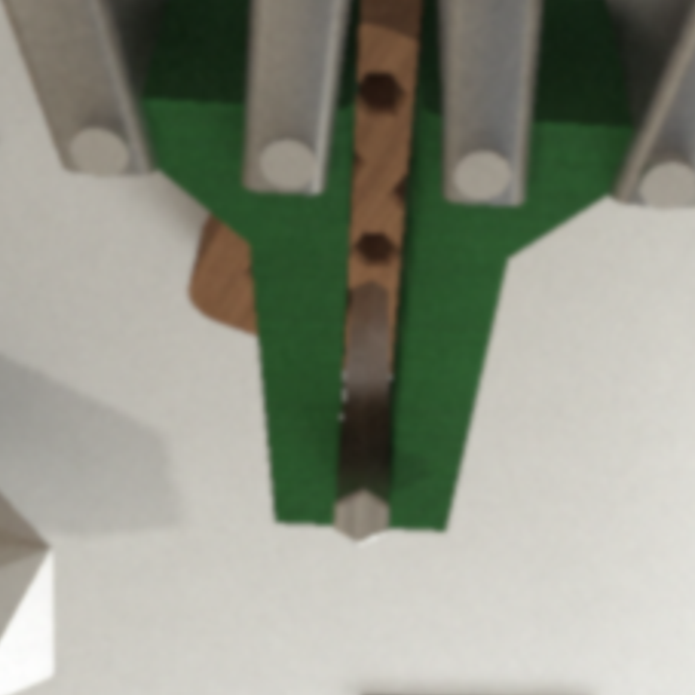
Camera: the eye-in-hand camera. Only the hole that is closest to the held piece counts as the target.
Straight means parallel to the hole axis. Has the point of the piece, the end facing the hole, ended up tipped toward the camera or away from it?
Away from it
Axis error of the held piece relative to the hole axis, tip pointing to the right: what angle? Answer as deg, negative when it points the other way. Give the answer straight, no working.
-1
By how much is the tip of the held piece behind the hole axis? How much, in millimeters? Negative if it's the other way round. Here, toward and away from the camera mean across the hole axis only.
-0.9
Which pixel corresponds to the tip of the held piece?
[370, 298]
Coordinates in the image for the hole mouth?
[374, 249]
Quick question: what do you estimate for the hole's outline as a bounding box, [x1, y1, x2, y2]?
[353, 235, 395, 263]
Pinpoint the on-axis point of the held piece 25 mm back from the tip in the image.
[367, 359]
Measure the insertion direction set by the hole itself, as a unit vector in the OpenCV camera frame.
[0.09, -0.83, 0.55]
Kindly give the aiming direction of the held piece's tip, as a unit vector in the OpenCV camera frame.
[0.01, -0.44, 0.90]
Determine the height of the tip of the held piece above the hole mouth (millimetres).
10.7
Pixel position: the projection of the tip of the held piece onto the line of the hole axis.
[367, 302]
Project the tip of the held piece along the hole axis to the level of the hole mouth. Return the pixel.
[376, 246]
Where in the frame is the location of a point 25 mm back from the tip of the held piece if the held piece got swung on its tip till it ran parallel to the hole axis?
[353, 435]
